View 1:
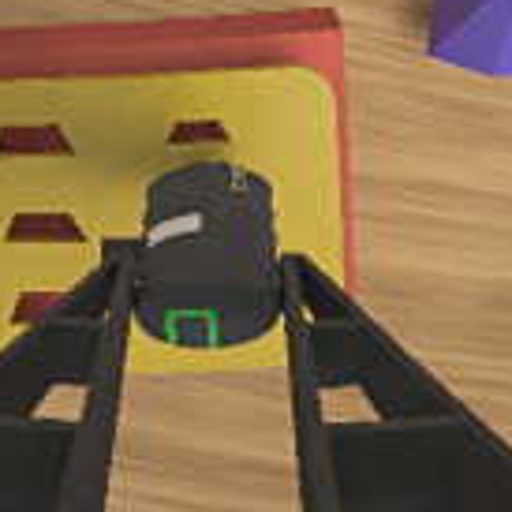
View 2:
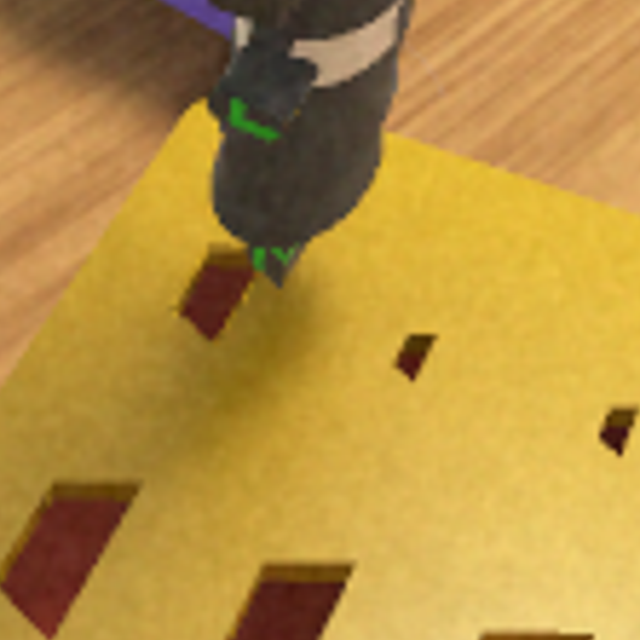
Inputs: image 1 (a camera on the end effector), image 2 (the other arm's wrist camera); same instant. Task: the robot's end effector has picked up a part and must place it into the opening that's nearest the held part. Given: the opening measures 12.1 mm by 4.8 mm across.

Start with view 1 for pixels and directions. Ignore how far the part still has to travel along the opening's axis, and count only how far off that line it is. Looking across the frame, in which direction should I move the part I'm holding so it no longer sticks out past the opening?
To the left.

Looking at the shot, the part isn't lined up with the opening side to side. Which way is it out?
Right

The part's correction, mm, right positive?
-2.4 mm

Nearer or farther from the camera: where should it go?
nearer

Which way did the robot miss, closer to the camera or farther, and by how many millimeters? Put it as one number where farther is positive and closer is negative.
+4.8 mm

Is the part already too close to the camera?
No

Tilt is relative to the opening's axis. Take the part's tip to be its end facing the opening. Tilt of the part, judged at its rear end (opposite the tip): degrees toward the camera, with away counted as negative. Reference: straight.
-3°

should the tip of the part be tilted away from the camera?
yes

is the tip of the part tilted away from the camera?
no
